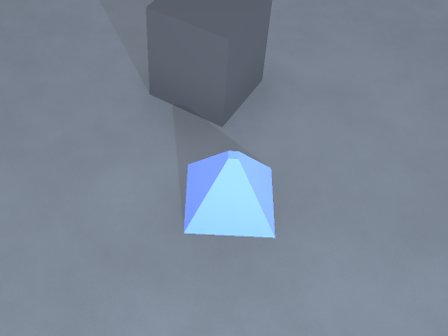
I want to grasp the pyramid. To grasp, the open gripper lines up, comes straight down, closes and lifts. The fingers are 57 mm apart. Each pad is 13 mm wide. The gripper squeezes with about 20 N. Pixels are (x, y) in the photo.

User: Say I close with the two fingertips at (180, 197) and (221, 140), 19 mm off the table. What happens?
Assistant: It slips out of the fingers as they lift.
